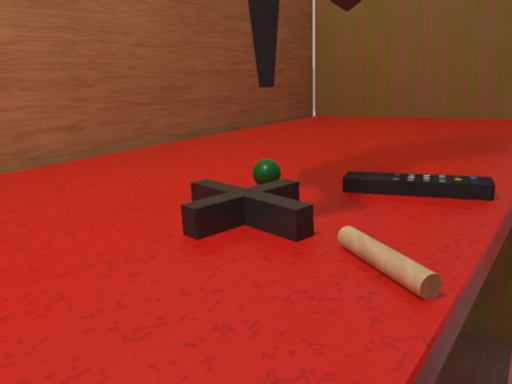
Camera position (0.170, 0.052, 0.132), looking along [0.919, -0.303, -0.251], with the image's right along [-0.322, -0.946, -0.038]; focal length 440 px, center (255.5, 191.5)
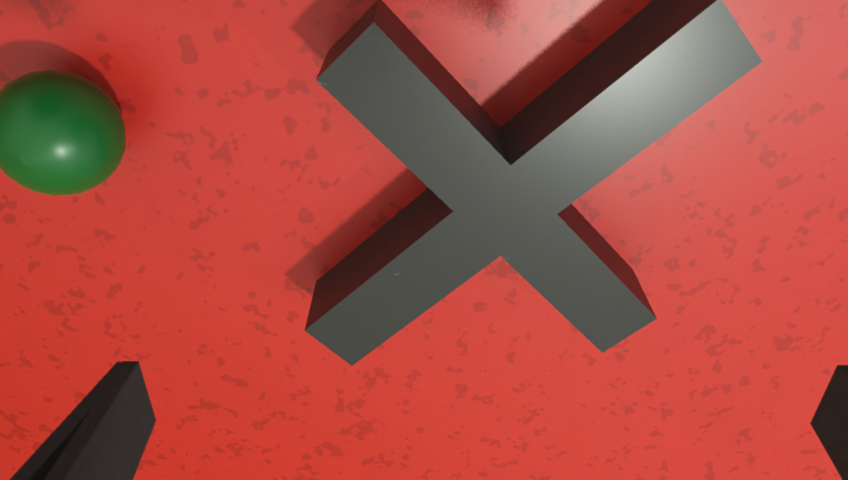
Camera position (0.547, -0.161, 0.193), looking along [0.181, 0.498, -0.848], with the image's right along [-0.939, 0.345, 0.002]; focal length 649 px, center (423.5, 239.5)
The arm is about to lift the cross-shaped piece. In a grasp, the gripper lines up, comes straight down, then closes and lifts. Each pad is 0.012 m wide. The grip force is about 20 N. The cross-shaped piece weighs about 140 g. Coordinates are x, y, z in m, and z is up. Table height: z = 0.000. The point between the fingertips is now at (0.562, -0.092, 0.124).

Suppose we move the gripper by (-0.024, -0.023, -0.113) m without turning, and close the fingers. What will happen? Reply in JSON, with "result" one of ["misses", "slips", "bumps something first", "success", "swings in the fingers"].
{"result": "bumps something first"}
